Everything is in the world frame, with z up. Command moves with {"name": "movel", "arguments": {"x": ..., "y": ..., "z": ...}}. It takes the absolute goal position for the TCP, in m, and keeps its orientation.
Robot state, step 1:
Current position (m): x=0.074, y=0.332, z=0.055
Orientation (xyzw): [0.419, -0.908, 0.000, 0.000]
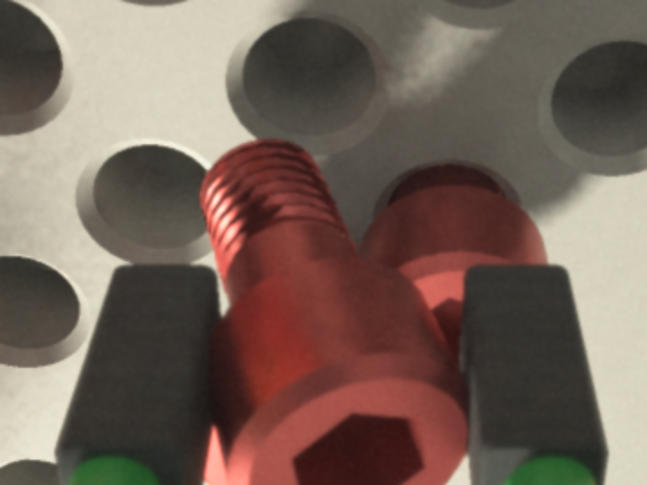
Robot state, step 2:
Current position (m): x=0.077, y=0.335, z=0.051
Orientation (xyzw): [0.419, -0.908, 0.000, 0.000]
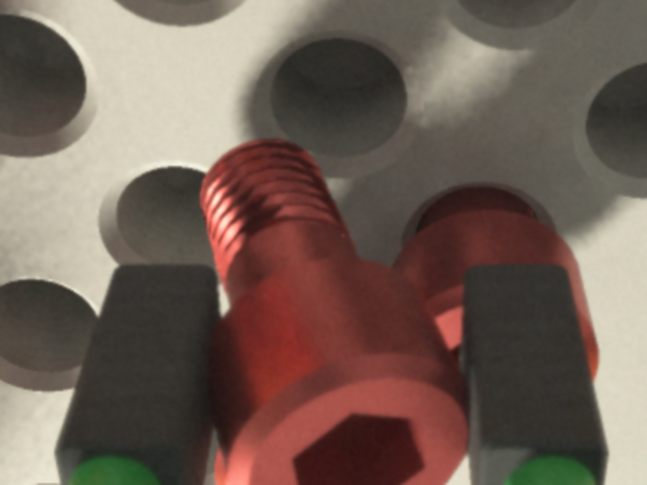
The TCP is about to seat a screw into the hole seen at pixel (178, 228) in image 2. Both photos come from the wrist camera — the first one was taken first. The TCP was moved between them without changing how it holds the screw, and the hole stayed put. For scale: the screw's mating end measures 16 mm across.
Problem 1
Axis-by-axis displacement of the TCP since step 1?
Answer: x=0.003, y=0.003, z=-0.004

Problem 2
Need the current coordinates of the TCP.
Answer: x=0.077, y=0.335, z=0.051

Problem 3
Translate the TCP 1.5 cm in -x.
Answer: {"name": "movel", "arguments": {"x": 0.062, "y": 0.335, "z": 0.051}}
